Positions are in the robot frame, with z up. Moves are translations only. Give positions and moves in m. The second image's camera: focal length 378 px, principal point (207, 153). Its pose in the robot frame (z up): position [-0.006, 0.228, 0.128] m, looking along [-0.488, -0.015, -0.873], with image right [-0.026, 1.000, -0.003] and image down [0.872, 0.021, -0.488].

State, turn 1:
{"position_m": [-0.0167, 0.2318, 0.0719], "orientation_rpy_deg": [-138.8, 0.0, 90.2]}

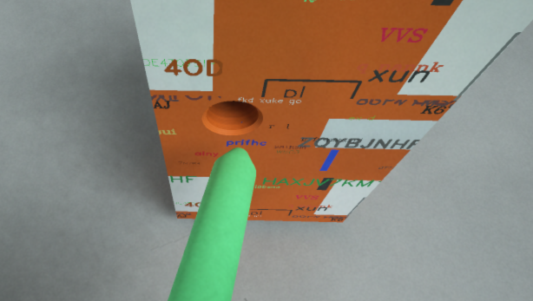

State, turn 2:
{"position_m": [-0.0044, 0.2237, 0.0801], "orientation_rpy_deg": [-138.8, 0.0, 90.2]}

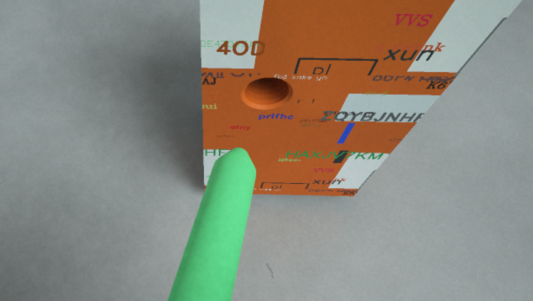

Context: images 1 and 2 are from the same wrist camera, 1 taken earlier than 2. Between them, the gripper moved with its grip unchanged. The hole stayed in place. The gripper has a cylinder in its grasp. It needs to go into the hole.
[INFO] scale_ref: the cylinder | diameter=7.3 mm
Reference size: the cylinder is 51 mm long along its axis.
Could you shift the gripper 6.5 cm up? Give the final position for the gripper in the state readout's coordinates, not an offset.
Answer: [-0.0044, 0.2237, 0.1451]

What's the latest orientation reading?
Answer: [-138.8, 0.0, 90.2]

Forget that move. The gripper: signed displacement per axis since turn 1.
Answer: [0.0123, -0.0081, 0.0082]
